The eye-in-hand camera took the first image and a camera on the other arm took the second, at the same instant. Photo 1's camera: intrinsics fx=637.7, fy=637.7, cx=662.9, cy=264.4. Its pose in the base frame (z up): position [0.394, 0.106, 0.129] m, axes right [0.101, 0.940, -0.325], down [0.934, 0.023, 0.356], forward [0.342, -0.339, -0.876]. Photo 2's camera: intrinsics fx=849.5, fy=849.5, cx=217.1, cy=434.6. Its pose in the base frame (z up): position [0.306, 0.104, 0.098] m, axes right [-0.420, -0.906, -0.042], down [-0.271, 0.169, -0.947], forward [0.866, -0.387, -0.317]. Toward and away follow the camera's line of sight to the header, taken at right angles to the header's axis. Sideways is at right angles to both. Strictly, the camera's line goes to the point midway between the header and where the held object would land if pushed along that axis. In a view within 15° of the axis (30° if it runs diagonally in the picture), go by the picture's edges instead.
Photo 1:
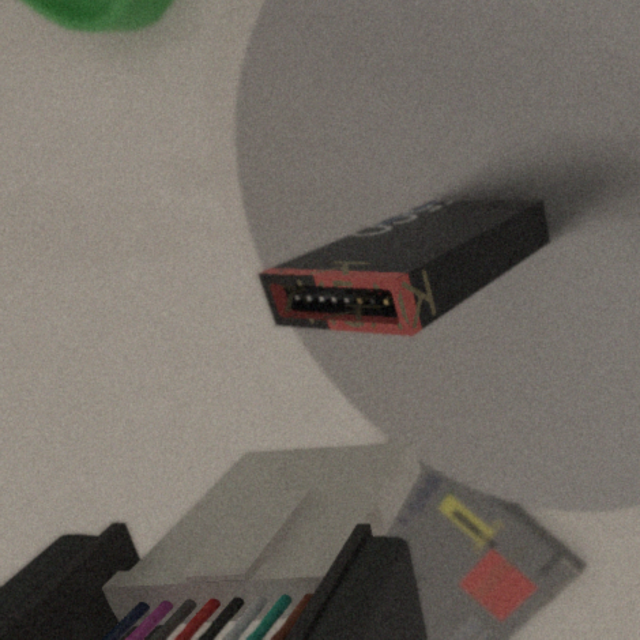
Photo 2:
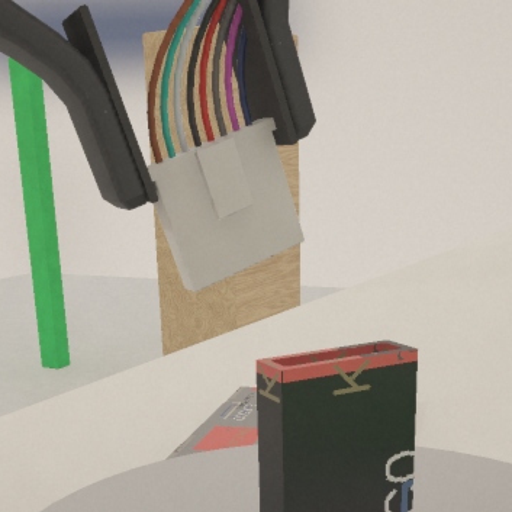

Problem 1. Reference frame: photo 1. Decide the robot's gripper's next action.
Swing the held wire connector's rear end 10 deg toward the top of the picture and 15 deg to the far side, pivoting on its leading end. Move the held wire connector 18.4 mm toward the top of the picture. Then push it straight in.
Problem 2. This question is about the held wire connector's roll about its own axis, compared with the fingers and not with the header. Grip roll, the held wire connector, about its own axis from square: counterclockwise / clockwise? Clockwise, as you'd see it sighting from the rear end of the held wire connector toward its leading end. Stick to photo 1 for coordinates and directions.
Counterclockwise
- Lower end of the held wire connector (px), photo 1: [334, 460]
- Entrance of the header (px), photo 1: [332, 303]
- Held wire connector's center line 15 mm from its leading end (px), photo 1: [267, 548]
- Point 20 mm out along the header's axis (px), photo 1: [204, 371]
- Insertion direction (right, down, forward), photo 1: [0.32, -0.36, 0.88]
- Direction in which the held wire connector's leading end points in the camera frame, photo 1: [0.02, -0.37, 0.93]
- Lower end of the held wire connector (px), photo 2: [245, 265]
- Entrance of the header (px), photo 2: [337, 354]
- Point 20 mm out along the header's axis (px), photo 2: [338, 234]
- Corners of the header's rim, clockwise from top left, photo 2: [269, 360], [385, 342], [403, 348], [285, 366]
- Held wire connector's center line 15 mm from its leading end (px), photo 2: [218, 183]
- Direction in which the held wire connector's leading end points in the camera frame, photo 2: [0.33, 0.86, 0.40]
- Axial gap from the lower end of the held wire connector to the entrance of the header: 14.3 mm
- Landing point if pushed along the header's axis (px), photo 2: [248, 344]
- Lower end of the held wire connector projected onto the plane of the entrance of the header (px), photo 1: [406, 402]
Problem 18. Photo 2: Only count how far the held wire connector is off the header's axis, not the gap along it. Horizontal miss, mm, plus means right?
-15.8 mm
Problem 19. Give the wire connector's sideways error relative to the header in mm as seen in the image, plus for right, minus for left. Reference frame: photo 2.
-15.8 mm
